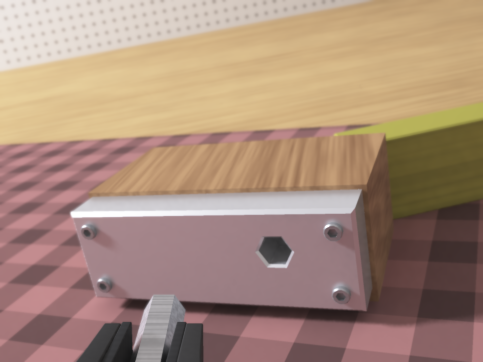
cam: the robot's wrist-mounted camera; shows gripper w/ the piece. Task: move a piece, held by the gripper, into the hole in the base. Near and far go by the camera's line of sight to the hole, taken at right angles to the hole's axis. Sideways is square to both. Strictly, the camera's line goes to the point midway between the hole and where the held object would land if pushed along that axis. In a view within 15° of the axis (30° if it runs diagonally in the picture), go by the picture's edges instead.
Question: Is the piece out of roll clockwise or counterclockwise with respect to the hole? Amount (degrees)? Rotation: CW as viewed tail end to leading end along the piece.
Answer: Clockwise, 10 degrees
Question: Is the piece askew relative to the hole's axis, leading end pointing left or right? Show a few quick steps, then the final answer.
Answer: Leading end at (165, 308)
10 mm back along its center line: (158, 337)
If it were straight, that would be at (142, 338)
The difference has a component of 13.5 px right
At about 5.13 px/mm, that's 13.5 / 5.13 = 2.6 mm
Its tail end leans asin(2.6 / 10) = 15° that way, so its leading end points left
Final answer: Left
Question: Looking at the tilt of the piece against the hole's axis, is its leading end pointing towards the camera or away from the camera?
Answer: Away
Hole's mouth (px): (274, 252)
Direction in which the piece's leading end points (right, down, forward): [0.00, -0.35, 0.94]
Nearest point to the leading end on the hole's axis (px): (229, 329)
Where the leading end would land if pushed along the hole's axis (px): (220, 237)
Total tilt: 20 degrees
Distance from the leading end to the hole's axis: 14.6 mm
